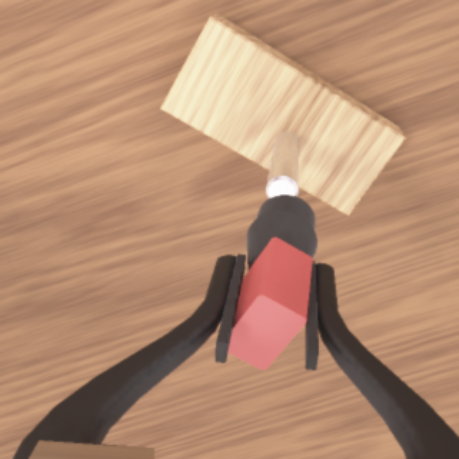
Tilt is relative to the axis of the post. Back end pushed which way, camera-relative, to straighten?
Toward the camera.

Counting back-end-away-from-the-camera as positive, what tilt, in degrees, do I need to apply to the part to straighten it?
-3.5 degrees

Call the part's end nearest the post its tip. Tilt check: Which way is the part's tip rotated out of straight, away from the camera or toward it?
The tip is rotated 3.5° toward the camera.

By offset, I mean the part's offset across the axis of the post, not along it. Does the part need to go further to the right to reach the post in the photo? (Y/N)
N

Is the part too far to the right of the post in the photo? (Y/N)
Y

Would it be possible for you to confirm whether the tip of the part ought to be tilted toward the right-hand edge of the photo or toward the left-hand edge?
It ought to be tilted toward the left-hand edge.

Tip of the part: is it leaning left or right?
Right.

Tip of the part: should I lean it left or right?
Left.

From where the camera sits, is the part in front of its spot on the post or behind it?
in front

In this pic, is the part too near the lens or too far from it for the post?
Too near
